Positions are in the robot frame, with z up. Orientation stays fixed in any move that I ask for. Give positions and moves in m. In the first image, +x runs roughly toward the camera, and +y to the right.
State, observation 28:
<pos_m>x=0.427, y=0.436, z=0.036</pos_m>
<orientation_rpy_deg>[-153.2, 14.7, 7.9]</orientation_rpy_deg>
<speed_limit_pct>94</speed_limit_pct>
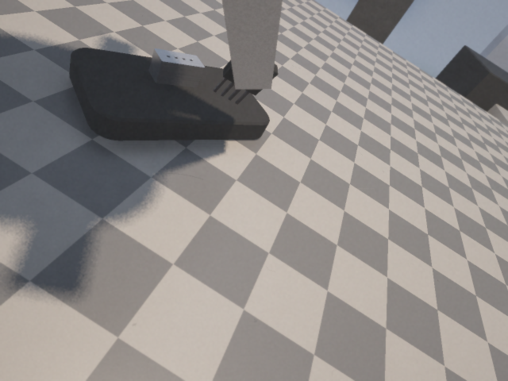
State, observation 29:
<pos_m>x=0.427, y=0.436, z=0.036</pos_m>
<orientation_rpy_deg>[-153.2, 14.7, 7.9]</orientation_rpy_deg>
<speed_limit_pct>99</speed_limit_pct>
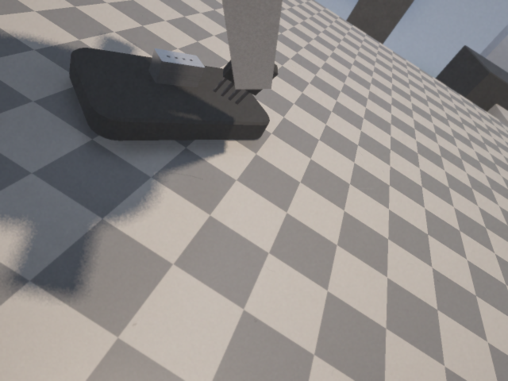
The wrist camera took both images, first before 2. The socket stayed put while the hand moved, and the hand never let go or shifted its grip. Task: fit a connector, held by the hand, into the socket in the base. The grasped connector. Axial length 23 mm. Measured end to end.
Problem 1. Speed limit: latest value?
99%
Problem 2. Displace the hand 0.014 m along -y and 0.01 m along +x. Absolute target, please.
x=0.437, y=0.422, z=0.036
